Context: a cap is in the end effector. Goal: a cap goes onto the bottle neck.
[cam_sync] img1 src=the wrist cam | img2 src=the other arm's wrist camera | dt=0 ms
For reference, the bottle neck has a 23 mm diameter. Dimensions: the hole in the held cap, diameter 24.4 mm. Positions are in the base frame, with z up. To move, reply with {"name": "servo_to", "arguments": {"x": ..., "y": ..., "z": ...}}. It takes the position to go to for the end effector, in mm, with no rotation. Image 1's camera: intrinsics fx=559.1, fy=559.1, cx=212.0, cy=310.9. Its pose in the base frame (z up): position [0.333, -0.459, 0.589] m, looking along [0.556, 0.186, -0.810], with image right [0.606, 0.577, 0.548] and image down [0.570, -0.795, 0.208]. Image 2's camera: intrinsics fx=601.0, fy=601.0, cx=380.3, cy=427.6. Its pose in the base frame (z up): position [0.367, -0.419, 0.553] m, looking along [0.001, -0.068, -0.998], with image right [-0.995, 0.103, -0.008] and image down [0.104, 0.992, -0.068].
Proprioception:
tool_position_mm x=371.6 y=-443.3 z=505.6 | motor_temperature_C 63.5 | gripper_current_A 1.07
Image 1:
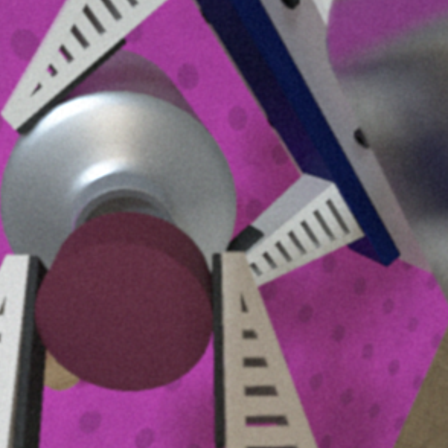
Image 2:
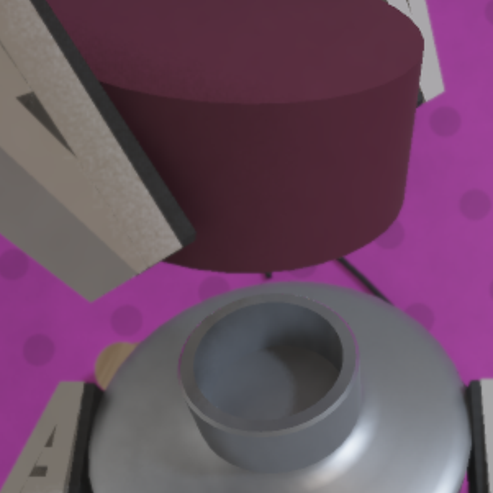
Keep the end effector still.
{"name": "servo_to", "arguments": {"x": 371.6, "y": -443.3, "z": 505.6}}

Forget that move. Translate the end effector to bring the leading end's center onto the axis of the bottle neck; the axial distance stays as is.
{"name": "servo_to", "arguments": {"x": 373.8, "y": -445.0, "z": 504.9}}
